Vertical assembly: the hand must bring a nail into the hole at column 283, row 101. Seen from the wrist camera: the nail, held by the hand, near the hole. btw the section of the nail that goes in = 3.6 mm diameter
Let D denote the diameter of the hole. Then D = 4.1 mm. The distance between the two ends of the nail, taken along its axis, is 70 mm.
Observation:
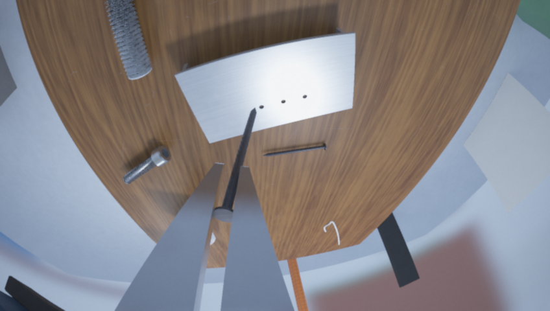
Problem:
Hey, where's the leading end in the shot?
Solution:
(255, 107)

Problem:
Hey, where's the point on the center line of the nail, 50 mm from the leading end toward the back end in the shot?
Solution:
(236, 171)

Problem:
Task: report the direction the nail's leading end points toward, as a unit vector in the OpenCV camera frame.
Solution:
[0.07, -0.66, 0.75]

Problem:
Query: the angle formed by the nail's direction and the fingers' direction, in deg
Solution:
4°

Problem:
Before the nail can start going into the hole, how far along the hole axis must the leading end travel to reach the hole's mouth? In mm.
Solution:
37.0 mm

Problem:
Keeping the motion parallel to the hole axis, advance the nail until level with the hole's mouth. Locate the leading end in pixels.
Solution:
(249, 77)

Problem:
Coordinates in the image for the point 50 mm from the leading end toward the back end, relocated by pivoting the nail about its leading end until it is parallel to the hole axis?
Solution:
(269, 180)

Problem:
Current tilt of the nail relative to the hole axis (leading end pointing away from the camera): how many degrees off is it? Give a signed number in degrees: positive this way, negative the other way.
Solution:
+10

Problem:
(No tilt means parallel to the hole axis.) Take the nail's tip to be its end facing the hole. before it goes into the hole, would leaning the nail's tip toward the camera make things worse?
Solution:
no

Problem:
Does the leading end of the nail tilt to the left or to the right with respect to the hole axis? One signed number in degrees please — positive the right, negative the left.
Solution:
+12

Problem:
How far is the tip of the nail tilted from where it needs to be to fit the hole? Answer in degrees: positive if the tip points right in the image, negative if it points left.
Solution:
+12°

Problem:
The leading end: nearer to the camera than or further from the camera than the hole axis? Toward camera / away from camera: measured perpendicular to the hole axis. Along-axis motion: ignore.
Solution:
nearer

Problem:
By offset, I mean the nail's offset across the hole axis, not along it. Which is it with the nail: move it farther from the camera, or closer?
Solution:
Move it farther from the camera, 28.7 mm.

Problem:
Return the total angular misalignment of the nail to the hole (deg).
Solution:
16°
